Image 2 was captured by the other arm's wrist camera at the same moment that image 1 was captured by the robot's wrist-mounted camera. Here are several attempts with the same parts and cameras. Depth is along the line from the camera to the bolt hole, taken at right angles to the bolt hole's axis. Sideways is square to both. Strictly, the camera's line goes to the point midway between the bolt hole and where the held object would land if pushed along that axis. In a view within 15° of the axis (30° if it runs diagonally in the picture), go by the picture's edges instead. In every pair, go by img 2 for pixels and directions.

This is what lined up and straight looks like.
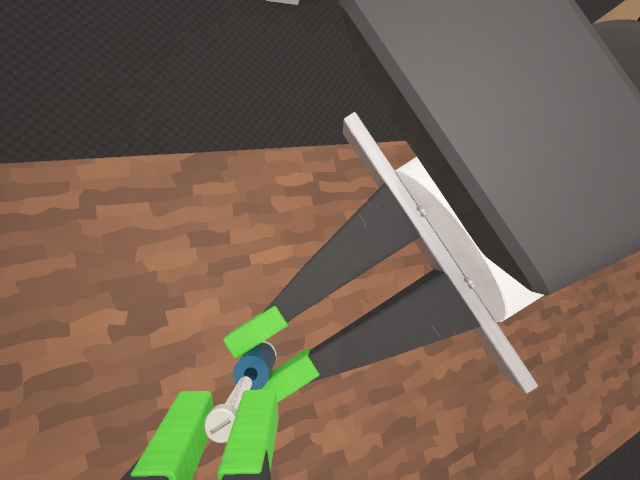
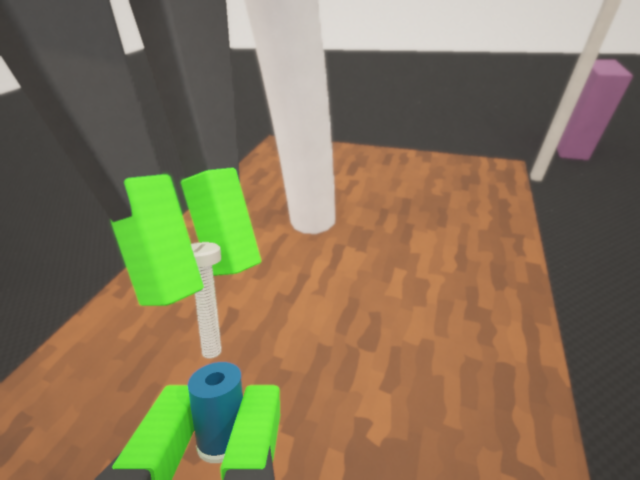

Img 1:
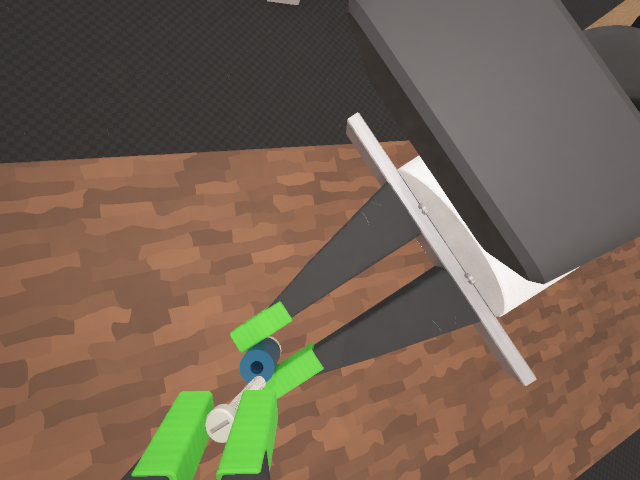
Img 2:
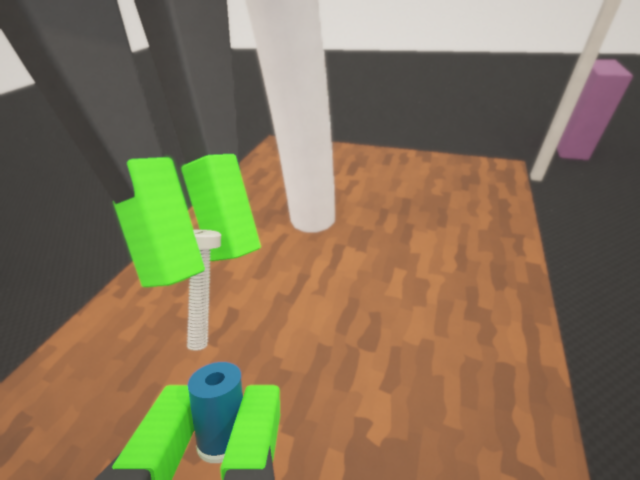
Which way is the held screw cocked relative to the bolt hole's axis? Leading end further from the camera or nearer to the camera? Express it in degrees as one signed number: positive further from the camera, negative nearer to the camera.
-6
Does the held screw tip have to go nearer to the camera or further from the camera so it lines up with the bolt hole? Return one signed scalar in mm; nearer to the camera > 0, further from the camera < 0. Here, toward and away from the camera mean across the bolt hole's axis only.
-1.1
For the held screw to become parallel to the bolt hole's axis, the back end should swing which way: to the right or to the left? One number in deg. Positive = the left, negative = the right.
8
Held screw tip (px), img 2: (197, 346)

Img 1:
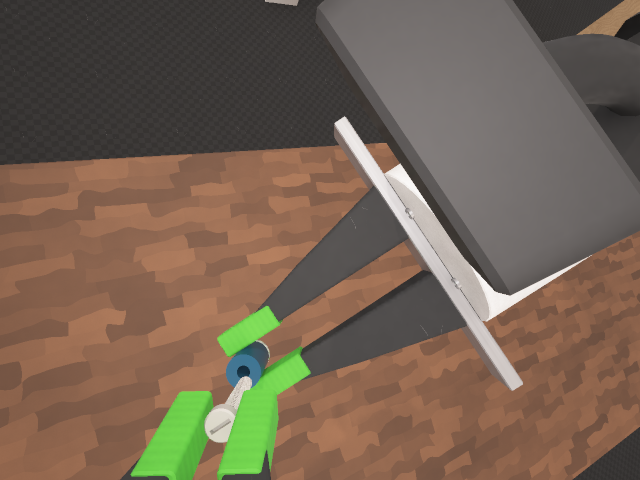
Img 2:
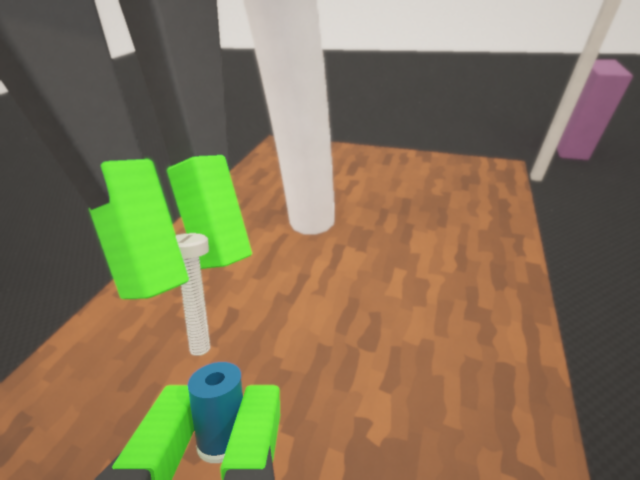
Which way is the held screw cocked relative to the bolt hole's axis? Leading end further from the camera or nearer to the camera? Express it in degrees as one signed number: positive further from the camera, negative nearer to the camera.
0
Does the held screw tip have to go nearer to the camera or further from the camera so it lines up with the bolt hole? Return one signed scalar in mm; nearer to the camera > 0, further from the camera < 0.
-2.5
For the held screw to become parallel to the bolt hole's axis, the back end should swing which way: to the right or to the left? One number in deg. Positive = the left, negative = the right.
0
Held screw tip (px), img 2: (200, 349)

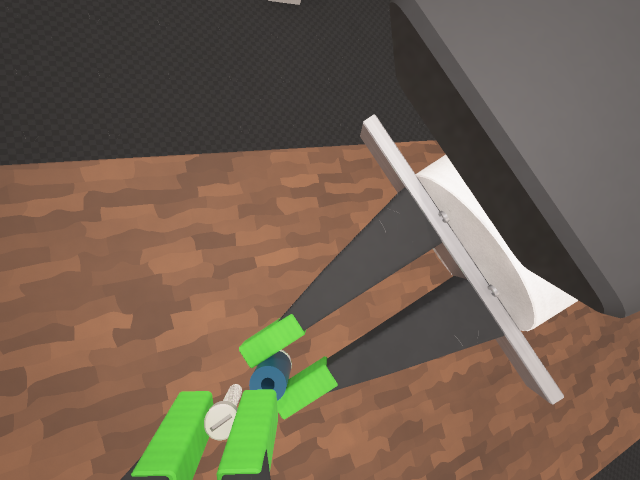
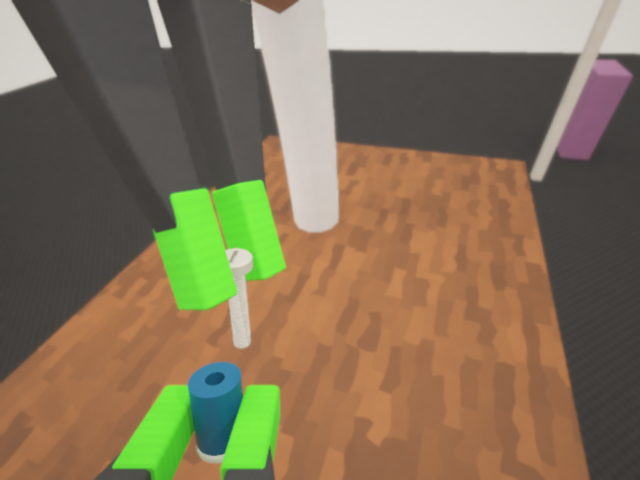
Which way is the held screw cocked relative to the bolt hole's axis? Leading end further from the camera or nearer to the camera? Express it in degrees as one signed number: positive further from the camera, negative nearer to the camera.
10
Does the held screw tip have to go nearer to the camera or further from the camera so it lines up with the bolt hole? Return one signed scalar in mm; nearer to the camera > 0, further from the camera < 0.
7.0
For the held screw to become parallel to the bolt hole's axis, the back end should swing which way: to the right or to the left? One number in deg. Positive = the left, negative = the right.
-1
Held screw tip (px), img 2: (242, 342)

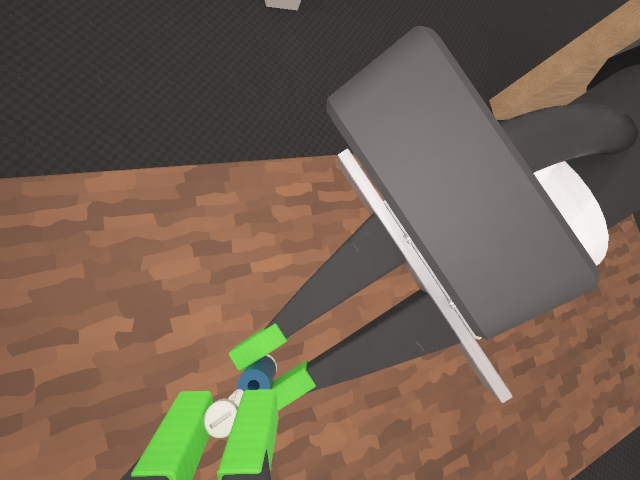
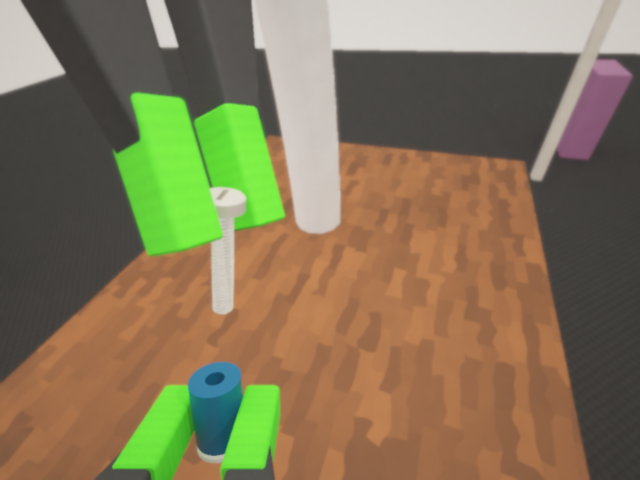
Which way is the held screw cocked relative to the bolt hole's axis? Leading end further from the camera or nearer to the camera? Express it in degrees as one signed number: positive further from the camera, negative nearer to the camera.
13
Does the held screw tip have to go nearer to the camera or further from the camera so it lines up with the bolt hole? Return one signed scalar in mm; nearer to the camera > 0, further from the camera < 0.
-4.4
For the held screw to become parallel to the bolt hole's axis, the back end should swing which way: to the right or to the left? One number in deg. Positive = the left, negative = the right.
4
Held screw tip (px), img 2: (222, 308)

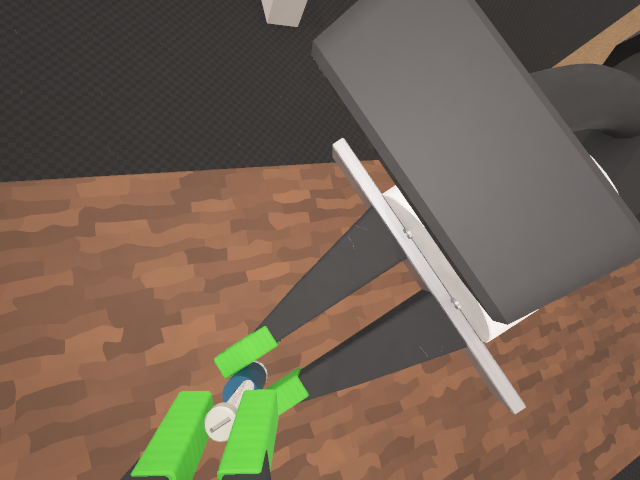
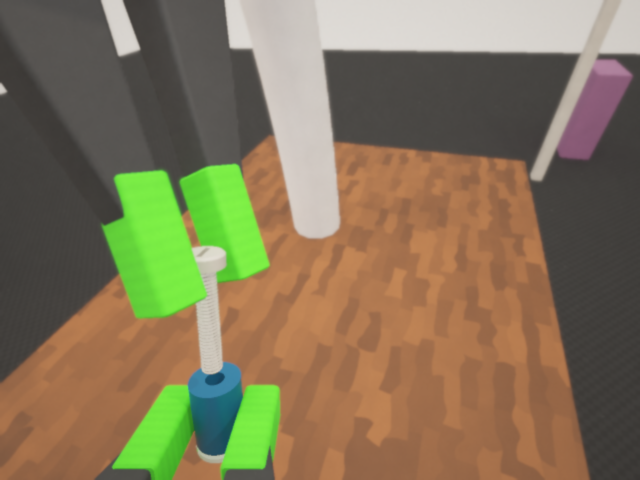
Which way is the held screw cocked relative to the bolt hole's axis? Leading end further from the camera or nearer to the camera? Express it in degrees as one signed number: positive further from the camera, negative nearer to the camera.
0
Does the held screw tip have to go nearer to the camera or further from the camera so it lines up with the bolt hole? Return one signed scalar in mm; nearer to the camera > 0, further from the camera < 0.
-8.7
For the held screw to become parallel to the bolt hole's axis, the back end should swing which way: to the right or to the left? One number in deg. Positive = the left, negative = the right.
2
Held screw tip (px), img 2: (212, 368)
